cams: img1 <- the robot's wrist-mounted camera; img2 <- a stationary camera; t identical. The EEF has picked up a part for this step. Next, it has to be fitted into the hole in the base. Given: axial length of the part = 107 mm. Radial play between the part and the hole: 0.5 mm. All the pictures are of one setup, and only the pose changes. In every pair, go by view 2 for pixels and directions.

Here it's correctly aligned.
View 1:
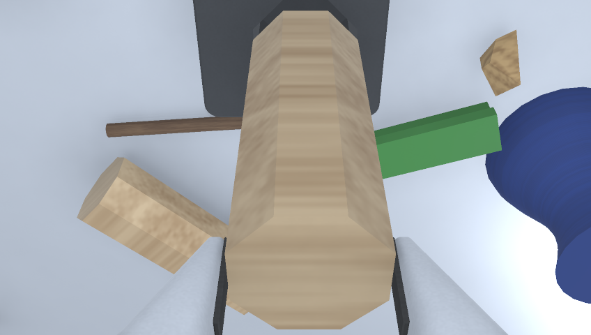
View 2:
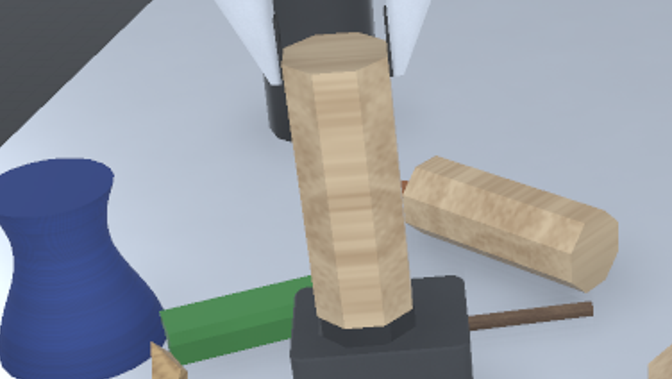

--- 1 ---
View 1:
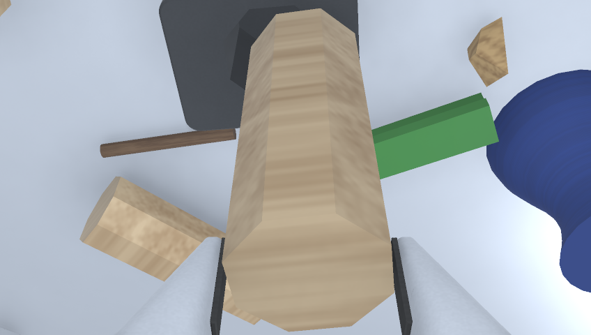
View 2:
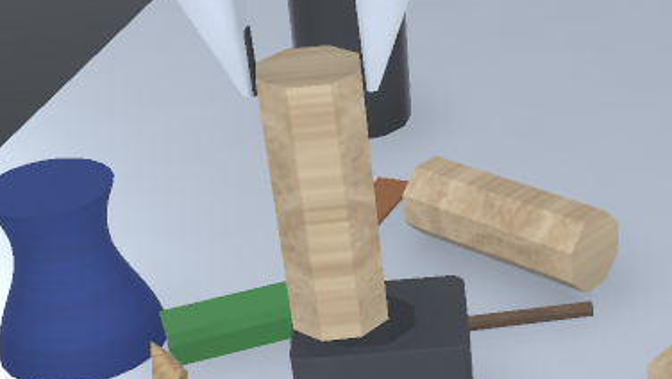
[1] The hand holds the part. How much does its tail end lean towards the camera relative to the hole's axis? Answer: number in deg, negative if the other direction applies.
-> 0
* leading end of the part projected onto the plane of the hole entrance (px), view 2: [341, 321]
